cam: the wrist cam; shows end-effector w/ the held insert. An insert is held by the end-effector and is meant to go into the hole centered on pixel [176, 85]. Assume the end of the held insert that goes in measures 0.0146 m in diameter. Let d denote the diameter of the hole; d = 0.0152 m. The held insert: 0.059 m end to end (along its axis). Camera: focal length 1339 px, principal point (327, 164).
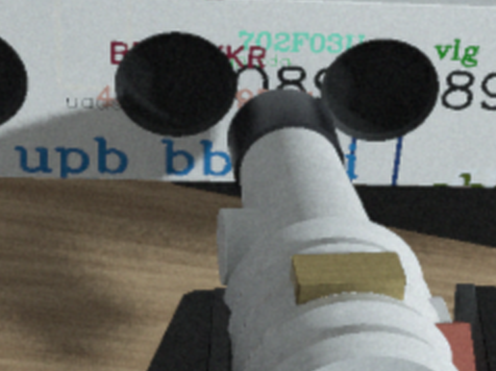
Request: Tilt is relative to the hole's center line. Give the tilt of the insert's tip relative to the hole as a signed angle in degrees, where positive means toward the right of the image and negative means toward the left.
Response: -5°
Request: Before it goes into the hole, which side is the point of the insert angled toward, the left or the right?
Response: It's angled toward the left.
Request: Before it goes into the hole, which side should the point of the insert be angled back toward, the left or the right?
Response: It should be angled back toward the right.
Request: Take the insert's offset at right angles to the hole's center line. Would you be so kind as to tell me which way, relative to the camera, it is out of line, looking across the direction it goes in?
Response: Away from the camera
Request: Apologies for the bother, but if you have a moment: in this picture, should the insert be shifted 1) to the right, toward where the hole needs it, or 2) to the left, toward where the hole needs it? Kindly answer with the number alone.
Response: 2
